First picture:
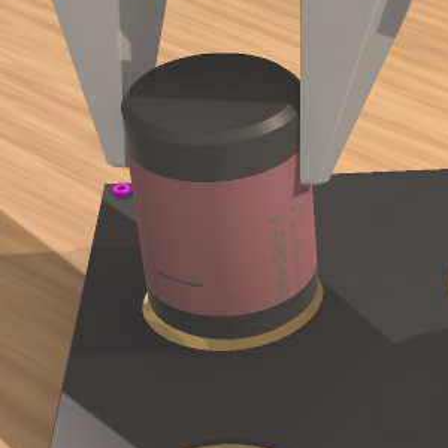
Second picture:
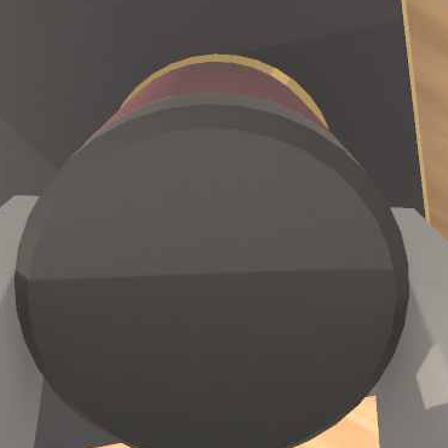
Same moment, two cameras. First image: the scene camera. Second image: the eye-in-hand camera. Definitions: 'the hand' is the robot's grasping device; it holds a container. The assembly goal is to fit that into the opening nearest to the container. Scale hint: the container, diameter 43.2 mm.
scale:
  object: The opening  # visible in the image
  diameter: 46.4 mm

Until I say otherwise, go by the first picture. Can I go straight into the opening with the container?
Yes. It's lined up and straight, so guide it straight in.
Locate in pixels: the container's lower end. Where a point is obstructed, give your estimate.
(234, 292)
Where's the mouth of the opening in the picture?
(233, 294)
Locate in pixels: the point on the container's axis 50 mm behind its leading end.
(216, 124)
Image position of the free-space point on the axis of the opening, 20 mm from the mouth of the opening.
(226, 230)
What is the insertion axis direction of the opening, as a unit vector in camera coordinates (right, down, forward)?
[0.00, 0.83, 0.56]
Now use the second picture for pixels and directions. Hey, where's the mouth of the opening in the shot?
(219, 176)
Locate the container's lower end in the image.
(216, 175)
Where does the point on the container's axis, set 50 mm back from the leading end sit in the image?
(213, 277)
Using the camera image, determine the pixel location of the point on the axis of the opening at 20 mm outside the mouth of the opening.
(219, 205)
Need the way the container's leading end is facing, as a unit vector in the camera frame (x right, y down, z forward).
[-0.01, -0.34, 0.94]
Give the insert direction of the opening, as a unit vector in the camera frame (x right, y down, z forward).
[-0.01, -0.34, 0.94]
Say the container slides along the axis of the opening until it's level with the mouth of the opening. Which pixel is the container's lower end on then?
(216, 173)
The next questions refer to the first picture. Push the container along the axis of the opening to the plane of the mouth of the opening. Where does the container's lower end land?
(234, 296)
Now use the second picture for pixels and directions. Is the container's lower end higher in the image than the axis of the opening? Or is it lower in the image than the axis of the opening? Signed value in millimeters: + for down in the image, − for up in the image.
-0.5
